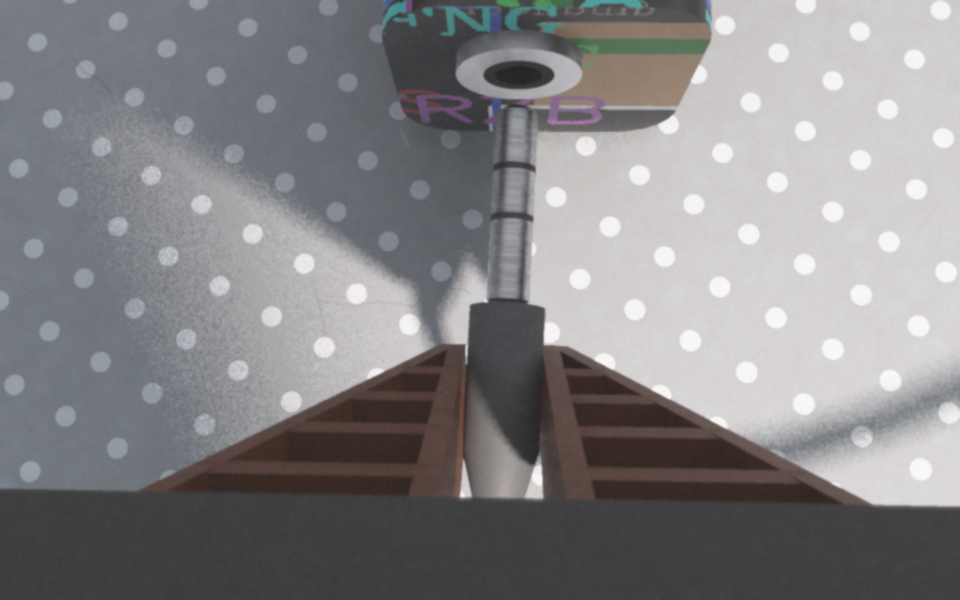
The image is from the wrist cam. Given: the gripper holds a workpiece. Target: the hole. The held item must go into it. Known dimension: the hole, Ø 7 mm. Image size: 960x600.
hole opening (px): (518, 75)
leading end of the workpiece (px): (517, 109)
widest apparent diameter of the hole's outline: 47 px
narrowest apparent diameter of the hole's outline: 19 px
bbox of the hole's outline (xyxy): [495, 65, 542, 84]
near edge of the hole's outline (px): (518, 65)
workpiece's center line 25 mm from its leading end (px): (509, 273)
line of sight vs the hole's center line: 67°
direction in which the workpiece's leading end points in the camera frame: [0.05, -0.99, 0.15]
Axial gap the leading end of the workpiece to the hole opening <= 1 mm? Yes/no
no
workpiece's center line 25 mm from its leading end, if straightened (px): (515, 273)
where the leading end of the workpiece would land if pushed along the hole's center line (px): (517, 84)
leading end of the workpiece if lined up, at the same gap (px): (518, 101)
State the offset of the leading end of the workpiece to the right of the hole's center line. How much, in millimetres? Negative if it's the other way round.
0
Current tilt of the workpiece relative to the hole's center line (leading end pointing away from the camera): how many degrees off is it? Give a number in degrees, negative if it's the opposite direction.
-1
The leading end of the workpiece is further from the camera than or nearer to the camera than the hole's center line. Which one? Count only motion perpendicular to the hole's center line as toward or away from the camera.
further
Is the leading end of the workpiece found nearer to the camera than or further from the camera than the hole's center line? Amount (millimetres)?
further, 3 mm
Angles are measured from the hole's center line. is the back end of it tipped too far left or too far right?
left
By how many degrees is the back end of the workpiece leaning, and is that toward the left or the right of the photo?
2°, toward the left.
